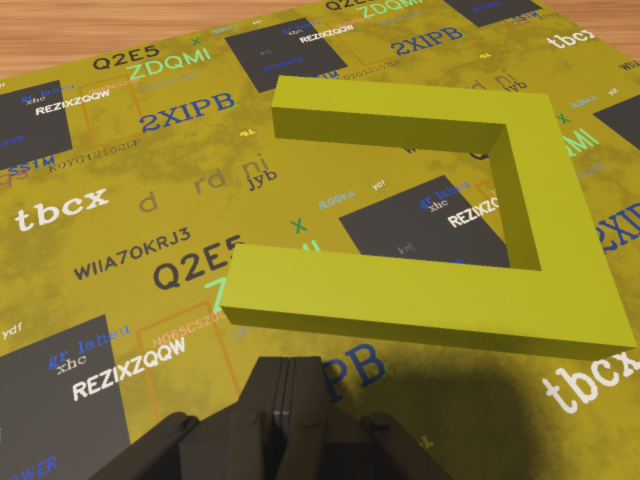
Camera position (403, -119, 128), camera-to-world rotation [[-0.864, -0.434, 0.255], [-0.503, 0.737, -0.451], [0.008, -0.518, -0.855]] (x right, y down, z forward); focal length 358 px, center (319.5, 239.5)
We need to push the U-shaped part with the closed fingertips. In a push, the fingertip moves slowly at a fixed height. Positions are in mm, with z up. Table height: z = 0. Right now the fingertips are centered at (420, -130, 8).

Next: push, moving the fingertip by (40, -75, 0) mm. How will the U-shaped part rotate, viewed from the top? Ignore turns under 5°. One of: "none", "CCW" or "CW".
CW

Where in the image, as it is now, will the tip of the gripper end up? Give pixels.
(306, 178)

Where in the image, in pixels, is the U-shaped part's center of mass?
(438, 196)

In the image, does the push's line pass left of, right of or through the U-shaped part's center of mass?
Left of it
